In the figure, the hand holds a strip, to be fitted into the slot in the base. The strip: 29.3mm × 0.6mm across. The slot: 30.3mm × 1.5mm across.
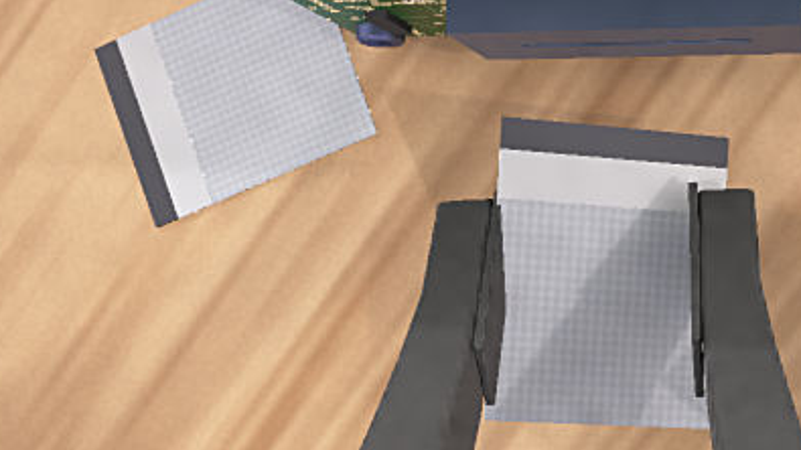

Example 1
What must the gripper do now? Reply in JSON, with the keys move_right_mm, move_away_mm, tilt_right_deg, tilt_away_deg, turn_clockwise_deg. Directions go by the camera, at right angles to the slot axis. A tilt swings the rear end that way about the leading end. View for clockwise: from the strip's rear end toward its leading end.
{"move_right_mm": 1.9, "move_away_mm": 3.2, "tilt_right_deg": 3, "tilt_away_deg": -2, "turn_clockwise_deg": -25}
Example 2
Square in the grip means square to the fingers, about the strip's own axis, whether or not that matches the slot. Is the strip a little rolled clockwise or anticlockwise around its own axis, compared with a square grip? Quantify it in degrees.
16° clockwise
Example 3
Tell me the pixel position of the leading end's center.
(617, 127)
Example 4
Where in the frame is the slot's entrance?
(633, 43)
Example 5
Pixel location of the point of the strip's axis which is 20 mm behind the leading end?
(607, 285)
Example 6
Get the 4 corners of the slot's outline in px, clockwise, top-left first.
(519, 44), (749, 39), (750, 42), (522, 47)
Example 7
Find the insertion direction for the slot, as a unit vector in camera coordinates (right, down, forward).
[0.02, -1.00, 0.00]
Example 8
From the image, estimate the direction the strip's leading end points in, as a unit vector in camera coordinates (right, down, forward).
[0.06, -1.00, -0.04]
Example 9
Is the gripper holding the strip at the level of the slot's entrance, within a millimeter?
No
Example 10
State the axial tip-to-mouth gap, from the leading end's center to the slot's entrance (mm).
11.3
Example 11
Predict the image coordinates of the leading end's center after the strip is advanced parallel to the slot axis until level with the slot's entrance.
(619, 37)
